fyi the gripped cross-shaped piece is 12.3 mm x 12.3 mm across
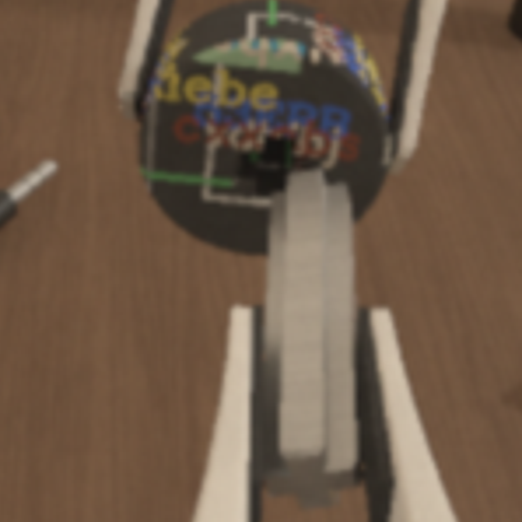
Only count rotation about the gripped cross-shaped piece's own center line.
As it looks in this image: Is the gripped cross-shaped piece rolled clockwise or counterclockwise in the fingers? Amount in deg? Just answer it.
counterclockwise, 13.2°

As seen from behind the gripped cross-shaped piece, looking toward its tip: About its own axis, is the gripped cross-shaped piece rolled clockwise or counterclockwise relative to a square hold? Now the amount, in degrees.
counterclockwise, 13.2°

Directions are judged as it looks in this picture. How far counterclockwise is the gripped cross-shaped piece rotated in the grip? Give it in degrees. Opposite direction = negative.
13.2
